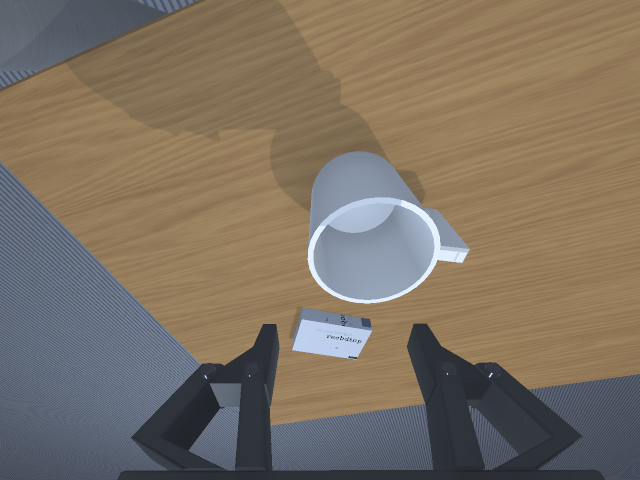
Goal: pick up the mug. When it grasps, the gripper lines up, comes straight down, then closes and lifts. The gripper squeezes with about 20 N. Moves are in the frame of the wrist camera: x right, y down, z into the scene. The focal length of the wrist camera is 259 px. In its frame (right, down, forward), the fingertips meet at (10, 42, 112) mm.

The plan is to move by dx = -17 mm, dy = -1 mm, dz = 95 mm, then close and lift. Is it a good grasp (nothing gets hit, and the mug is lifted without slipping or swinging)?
No

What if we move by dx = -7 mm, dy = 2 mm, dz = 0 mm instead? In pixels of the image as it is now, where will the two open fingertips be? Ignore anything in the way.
(261, 340) and (392, 340)

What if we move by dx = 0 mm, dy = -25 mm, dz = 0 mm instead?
(278, 277) and (409, 277)

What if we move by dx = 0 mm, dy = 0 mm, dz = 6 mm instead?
(280, 331) and (405, 330)

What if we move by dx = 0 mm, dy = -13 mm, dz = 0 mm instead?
(278, 305) and (409, 304)
